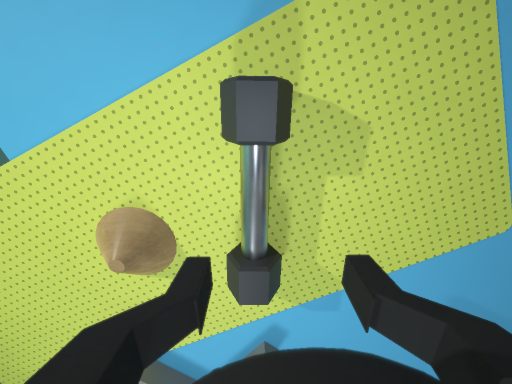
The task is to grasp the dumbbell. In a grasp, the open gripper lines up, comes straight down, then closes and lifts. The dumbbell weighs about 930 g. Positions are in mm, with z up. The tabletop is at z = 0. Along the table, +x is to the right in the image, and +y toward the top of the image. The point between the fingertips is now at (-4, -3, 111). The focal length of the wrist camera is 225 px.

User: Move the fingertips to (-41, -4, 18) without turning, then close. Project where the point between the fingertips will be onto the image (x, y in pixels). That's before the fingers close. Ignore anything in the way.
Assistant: (223, 198)

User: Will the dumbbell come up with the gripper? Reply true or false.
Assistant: false

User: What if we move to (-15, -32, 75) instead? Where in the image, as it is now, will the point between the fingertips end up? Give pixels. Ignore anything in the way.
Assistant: (253, 269)

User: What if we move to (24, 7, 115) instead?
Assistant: (343, 258)

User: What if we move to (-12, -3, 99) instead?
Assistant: (259, 254)

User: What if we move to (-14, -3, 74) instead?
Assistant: (255, 229)

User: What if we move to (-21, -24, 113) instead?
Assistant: (240, 309)

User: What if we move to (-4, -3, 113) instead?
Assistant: (277, 273)

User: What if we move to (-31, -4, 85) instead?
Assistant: (226, 241)

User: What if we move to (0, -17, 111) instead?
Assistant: (283, 294)
